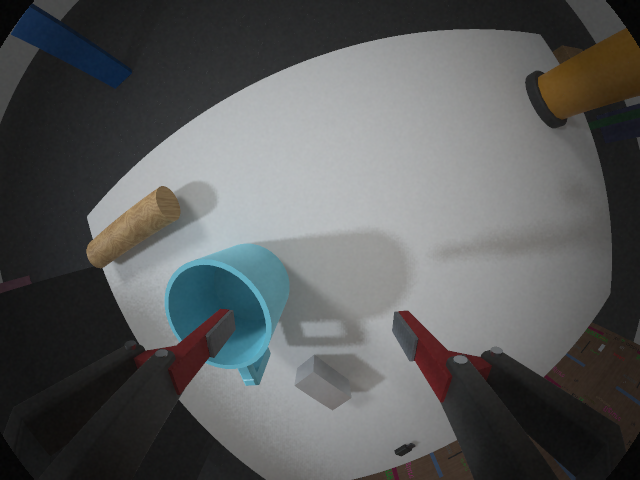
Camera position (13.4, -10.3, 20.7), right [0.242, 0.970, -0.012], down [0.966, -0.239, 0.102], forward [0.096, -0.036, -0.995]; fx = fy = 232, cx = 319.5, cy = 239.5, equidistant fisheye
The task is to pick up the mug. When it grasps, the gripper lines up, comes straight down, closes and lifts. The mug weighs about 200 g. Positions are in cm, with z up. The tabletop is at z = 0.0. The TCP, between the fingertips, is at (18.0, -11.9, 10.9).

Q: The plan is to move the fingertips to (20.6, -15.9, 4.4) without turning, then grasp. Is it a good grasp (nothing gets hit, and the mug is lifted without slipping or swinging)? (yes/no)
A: yes

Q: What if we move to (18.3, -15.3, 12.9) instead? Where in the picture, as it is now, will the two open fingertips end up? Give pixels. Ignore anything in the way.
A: (164, 348) and (325, 368)

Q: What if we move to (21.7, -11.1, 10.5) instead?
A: (275, 371) and (411, 367)

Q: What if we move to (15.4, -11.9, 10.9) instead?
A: (217, 268) and (383, 270)

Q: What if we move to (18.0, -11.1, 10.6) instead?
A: (252, 313) and (406, 313)
